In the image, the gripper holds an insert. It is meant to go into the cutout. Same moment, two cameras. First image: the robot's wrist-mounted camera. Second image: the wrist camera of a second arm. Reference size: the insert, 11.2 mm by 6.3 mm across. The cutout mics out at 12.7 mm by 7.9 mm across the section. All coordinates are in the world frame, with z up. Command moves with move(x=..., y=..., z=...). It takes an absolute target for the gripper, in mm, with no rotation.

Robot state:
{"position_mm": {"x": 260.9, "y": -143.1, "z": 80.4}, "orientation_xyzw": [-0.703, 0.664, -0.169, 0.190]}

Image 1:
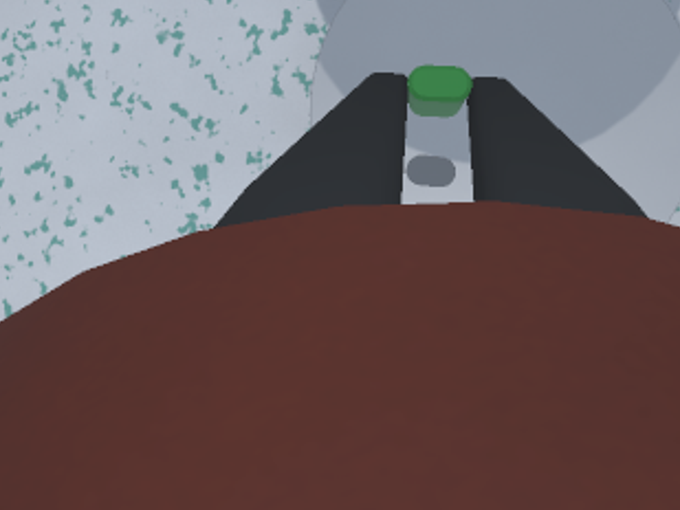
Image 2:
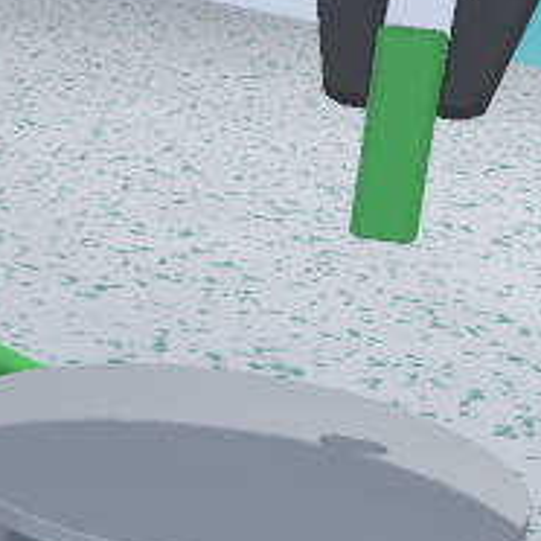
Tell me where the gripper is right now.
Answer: {"x": 260.9, "y": -143.1, "z": 80.4}
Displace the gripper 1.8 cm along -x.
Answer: move(x=242.9, y=-143.1, z=80.4)
